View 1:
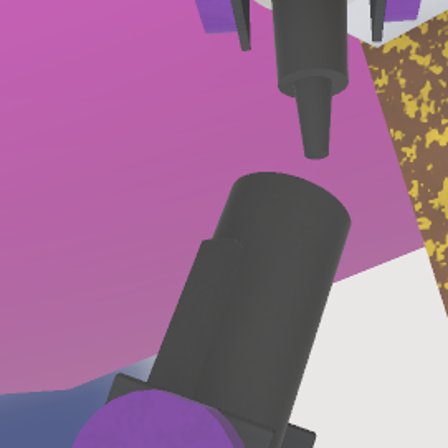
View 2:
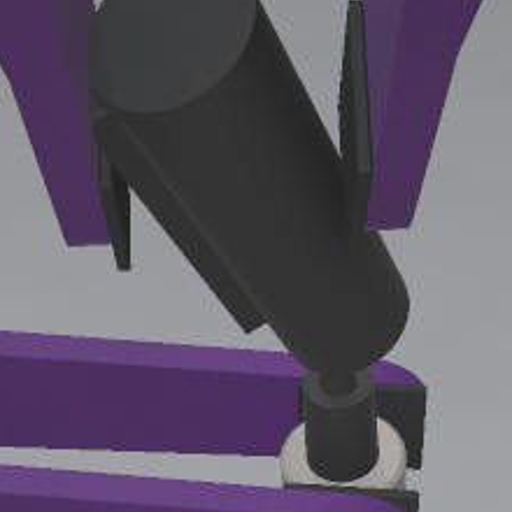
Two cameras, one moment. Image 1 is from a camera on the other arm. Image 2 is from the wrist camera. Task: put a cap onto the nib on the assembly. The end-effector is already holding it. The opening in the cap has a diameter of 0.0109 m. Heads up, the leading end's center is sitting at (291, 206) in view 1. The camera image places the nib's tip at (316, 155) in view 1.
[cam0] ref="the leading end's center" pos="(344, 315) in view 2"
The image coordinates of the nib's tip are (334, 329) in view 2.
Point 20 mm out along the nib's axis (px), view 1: (324, 322)
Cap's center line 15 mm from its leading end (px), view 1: (251, 318)
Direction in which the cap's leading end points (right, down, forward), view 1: [0.31, -0.85, 0.43]
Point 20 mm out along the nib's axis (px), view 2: (326, 194)
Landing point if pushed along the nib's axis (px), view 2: (346, 350)
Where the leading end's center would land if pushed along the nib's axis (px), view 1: (289, 161)

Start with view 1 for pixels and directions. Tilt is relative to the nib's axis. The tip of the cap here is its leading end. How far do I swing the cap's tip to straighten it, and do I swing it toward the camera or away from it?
12°, toward the camera

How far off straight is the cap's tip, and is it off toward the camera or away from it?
12°, away from the camera

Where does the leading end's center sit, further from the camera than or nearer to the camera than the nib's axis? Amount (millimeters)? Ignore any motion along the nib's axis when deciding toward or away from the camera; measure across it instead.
1.7 mm further

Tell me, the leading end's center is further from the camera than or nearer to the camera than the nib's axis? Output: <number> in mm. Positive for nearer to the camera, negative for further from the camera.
-1.7

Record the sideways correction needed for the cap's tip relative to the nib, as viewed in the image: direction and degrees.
Left, 19°

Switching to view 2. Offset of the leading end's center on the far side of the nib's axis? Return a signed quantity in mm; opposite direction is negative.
-3.5
